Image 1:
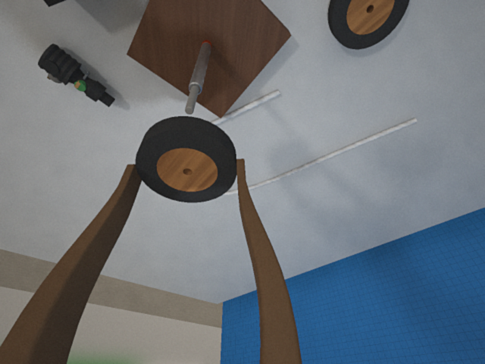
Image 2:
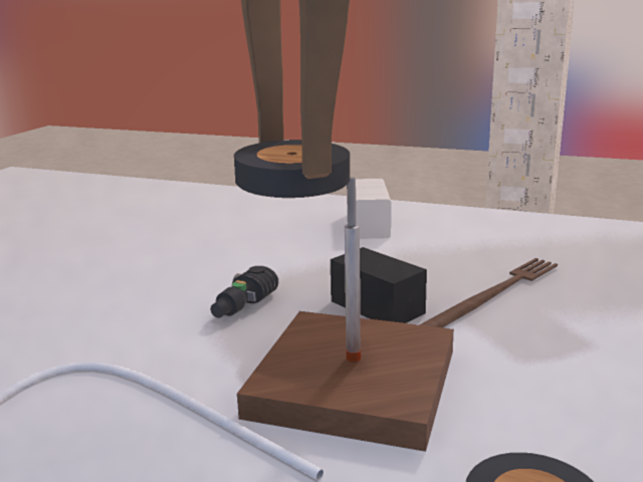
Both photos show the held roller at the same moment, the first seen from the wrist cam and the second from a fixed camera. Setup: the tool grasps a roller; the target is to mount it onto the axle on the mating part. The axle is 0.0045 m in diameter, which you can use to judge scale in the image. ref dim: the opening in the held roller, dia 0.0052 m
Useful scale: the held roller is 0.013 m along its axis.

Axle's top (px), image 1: (189, 111)
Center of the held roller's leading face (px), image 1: (190, 156)
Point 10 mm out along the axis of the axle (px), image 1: (186, 121)
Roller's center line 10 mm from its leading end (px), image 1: (188, 167)
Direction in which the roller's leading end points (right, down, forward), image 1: [-0.04, -0.72, 0.69]
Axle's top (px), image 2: (351, 178)
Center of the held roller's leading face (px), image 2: (292, 180)
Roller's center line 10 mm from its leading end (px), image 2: (292, 160)
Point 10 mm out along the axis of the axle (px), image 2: (351, 158)
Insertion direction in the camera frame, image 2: [0.03, 0.93, 0.36]
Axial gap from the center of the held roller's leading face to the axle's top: 0.15 cm
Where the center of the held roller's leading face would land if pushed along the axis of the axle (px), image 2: (292, 183)
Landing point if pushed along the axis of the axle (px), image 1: (190, 154)
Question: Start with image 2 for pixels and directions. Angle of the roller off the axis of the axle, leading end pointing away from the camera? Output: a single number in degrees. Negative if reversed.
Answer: +1
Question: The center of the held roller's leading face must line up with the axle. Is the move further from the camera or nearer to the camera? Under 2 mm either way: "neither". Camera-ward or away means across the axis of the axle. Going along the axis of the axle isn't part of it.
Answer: Further
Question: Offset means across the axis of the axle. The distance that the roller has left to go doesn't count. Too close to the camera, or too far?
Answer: Too close.
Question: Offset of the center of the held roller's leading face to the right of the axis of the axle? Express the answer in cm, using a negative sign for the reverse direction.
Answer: -2.85
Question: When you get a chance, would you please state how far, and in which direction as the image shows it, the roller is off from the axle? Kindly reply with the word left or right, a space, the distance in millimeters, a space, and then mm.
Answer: left 28.5 mm
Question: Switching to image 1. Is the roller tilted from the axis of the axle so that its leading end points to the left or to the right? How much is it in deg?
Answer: 1° left
